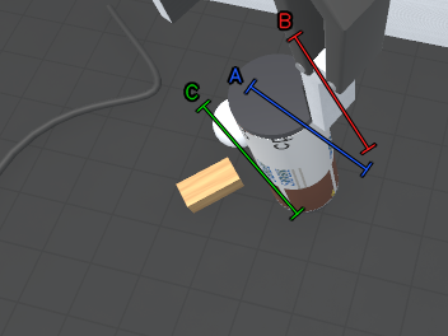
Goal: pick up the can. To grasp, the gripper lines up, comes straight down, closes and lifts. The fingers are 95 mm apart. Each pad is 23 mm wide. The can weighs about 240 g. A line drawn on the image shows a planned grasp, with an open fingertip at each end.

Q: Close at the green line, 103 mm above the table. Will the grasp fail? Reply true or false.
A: true
